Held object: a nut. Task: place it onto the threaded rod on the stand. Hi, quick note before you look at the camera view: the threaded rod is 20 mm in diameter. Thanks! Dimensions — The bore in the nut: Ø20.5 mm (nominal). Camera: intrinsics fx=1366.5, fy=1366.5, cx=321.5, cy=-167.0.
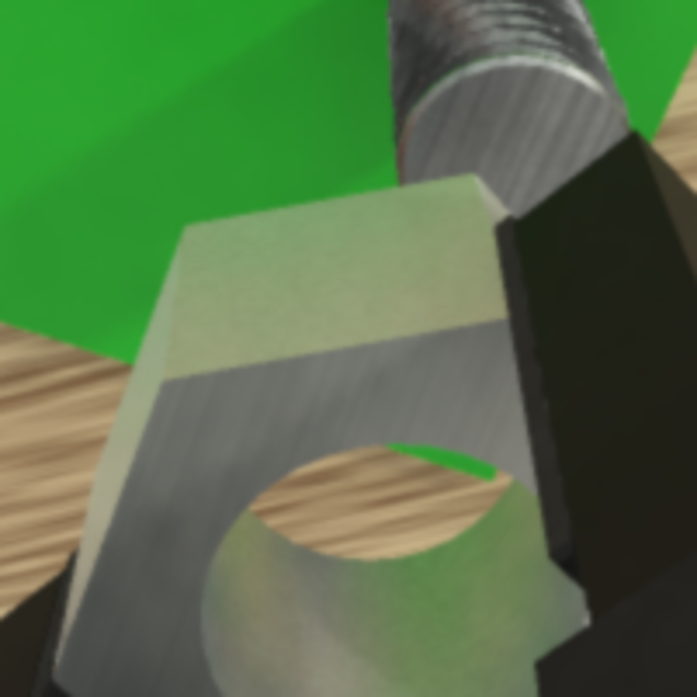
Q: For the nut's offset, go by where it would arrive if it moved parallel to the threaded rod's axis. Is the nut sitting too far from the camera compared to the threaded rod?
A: Yes
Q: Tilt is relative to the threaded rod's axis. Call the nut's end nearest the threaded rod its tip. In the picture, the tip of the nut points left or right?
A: left
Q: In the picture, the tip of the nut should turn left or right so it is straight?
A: right
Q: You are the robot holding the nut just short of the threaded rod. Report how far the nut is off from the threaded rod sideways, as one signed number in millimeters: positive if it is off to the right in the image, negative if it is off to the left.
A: -12.2 mm
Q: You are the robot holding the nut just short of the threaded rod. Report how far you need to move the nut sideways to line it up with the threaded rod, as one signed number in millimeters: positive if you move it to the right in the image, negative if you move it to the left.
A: +12.2 mm
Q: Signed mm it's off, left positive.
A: 12.2 mm
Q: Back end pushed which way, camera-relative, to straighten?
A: Away from the camera.
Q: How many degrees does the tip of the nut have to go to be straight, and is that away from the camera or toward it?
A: 4°, toward the camera
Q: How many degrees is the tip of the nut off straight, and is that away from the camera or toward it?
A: 4°, away from the camera
